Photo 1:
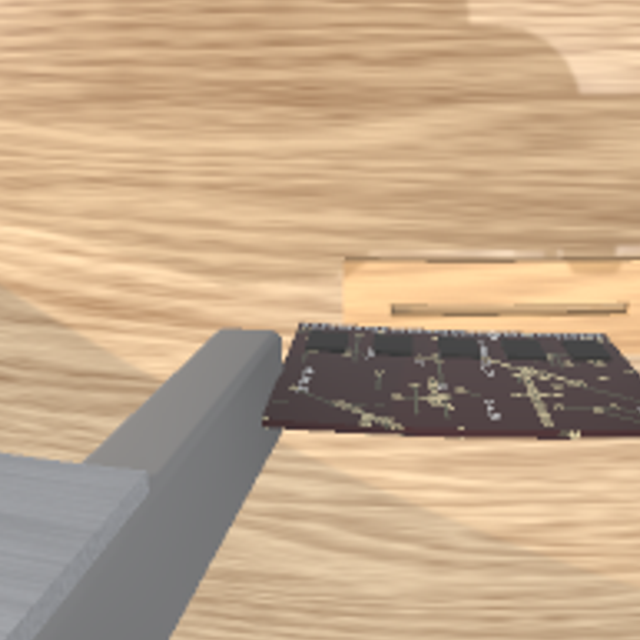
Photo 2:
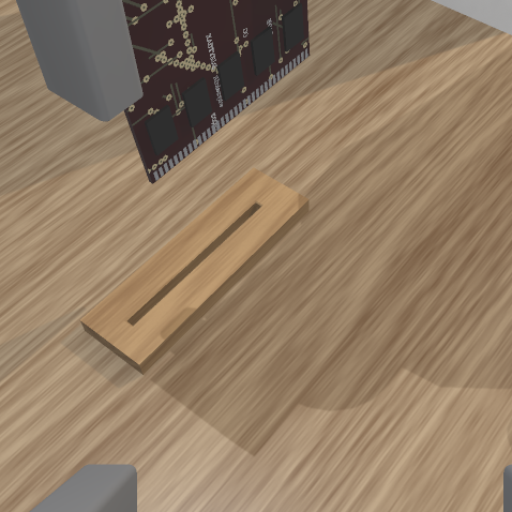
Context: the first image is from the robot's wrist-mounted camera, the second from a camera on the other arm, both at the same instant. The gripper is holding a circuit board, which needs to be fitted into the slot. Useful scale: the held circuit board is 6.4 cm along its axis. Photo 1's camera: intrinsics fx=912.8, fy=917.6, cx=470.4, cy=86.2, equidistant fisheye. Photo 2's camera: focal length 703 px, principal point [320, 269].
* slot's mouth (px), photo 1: [510, 311]
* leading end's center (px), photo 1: [454, 333]
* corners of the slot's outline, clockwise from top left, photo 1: [391, 305], [628, 303], [627, 314], [391, 315]
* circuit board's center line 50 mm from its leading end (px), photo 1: [471, 406]
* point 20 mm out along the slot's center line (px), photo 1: [513, 327]
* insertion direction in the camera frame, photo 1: [0.00, 0.00, 1.00]
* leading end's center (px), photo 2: [234, 115]
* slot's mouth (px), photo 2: [198, 259]
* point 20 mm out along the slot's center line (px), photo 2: [191, 226]
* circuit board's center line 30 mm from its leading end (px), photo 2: [220, 37]
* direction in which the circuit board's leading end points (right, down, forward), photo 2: [0.03, 0.54, 0.84]
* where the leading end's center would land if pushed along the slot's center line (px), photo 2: [247, 248]
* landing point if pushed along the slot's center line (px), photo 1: [458, 274]
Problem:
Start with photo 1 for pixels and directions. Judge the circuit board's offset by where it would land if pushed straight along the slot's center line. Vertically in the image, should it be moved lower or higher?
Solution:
Lower
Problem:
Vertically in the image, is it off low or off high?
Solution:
High
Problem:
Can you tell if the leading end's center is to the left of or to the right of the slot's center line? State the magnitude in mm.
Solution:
left, 16.0 mm
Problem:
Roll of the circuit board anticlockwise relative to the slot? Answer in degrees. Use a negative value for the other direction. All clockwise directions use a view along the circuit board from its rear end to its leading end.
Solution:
-3.3
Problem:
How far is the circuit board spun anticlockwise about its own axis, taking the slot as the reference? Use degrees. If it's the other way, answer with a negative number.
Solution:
-3.3
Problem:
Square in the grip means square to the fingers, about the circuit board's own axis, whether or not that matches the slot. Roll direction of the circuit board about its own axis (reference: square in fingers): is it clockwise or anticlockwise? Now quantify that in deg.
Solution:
clockwise, 3.3°
